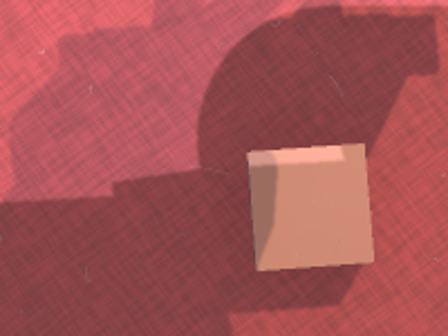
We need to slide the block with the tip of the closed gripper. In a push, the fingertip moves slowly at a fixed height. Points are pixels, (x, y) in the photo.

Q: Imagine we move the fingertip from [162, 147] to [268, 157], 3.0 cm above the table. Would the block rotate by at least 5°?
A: Yes

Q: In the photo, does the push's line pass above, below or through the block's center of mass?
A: Above it

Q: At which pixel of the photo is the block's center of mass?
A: [307, 209]

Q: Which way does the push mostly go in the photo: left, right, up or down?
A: right
